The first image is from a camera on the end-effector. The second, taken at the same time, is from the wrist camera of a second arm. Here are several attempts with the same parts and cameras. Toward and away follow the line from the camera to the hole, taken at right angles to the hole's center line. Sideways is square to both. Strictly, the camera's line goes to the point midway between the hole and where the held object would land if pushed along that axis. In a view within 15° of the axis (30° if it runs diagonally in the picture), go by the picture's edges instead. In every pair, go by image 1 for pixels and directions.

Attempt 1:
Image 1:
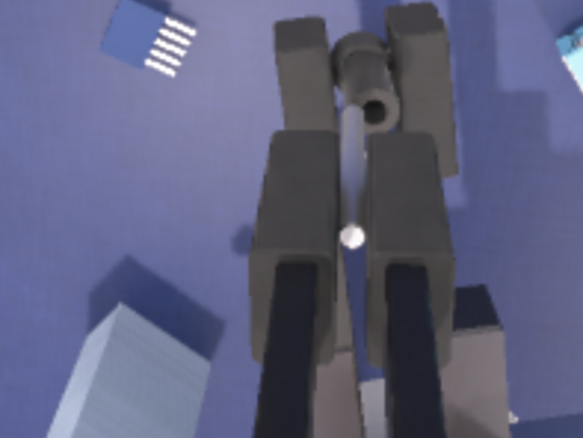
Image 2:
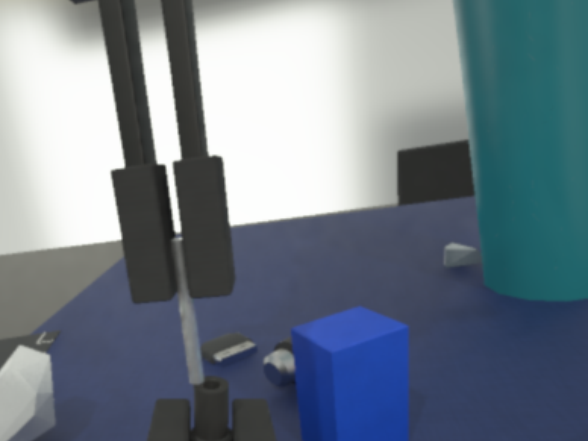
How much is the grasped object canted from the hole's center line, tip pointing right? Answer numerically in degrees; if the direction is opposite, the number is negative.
6

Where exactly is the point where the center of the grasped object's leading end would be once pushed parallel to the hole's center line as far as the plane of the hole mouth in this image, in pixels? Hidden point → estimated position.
(352, 113)

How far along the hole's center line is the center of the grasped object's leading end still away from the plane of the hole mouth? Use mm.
0.4 mm

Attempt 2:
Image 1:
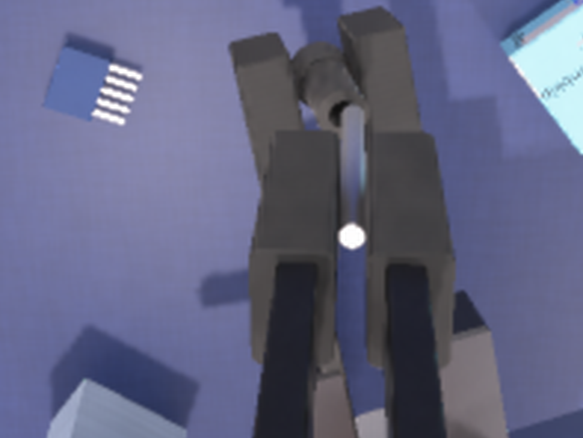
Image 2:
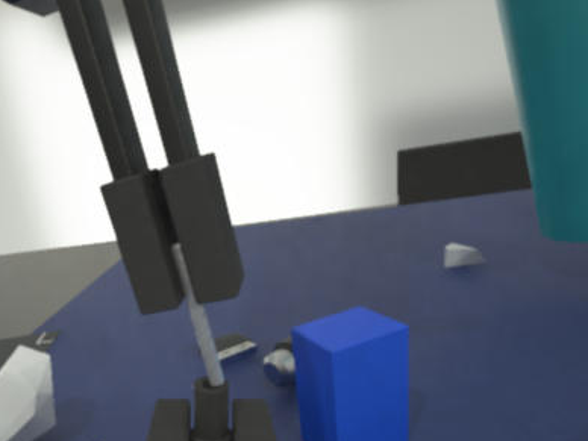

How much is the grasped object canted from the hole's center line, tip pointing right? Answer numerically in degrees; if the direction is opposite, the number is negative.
13

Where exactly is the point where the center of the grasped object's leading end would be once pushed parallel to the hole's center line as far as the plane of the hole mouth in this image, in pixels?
(352, 113)

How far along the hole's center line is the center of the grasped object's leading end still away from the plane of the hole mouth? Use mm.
0.6 mm

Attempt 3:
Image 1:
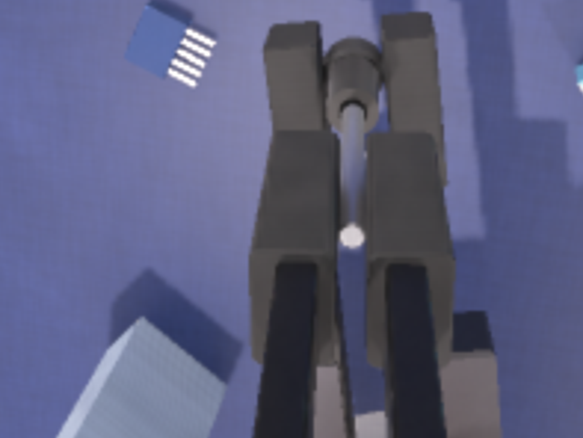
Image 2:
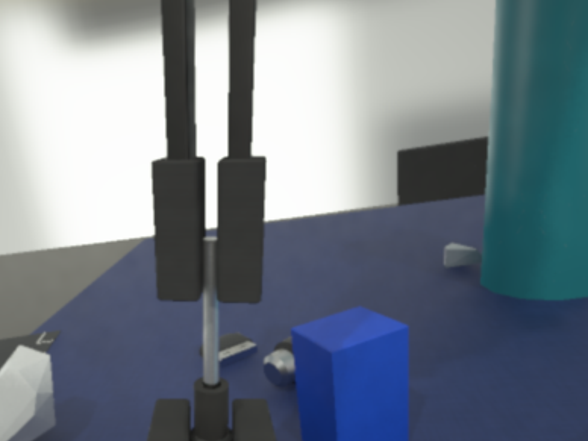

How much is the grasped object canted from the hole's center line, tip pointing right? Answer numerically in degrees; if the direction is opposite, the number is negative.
0

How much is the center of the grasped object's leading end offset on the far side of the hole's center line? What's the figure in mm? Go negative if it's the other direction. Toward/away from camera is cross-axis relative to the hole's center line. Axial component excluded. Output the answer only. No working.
0.0

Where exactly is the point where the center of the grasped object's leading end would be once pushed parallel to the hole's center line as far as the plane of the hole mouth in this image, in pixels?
(353, 112)

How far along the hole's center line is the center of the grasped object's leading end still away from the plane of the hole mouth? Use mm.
0.9 mm
